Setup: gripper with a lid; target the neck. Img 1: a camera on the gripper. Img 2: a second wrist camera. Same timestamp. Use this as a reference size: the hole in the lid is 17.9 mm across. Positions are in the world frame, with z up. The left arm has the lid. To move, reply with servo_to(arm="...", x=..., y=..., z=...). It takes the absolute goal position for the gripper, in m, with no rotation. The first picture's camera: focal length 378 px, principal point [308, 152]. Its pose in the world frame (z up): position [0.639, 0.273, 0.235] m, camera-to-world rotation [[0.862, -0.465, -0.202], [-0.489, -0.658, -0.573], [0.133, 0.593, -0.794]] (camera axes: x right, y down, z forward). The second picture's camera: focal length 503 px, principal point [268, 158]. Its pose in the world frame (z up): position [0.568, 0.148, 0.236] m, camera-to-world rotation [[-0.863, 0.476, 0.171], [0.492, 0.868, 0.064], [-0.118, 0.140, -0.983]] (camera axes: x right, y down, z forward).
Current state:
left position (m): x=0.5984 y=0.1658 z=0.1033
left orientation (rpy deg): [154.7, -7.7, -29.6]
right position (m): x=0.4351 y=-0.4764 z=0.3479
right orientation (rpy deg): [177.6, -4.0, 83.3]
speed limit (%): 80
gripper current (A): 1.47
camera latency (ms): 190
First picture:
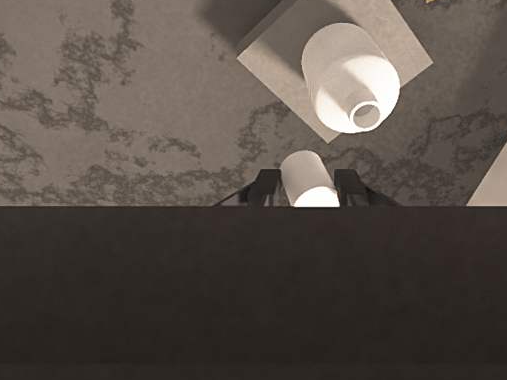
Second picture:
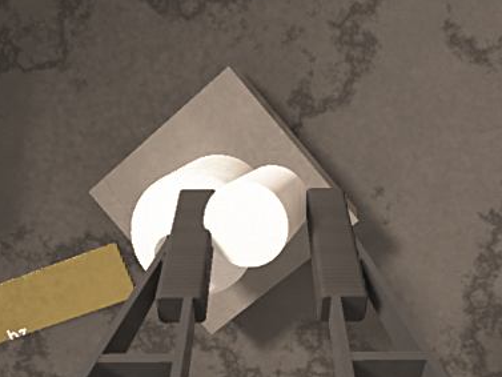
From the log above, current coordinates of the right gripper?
x=0.4351 y=-0.4764 z=0.3479

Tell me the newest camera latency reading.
190 ms
